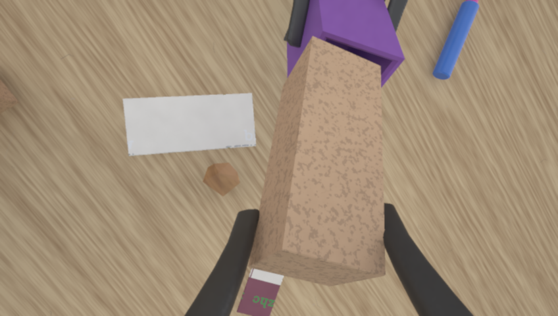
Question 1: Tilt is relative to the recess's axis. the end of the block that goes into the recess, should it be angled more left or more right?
left

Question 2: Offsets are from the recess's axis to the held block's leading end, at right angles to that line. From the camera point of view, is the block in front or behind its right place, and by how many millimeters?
In front, 10.9 mm

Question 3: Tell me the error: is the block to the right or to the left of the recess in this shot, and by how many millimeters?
To the left, 5.7 millimeters

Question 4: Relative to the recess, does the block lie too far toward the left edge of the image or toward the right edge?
It lies too far toward the left edge.

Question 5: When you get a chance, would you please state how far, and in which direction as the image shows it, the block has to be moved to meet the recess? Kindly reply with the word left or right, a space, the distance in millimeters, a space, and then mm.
right 5.7 mm

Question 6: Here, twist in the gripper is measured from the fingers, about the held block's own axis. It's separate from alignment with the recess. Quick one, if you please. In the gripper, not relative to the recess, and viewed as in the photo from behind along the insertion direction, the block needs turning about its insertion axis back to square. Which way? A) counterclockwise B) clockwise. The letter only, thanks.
A

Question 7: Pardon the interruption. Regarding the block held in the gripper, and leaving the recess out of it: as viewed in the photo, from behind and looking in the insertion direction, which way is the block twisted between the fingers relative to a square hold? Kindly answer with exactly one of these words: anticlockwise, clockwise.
clockwise

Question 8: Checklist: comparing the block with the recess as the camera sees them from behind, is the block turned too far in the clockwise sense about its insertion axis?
Yes

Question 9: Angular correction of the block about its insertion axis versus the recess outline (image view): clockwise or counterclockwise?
counterclockwise

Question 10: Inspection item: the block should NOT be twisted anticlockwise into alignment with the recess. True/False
False

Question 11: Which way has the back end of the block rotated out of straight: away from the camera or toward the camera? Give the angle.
Away from the camera, 2°
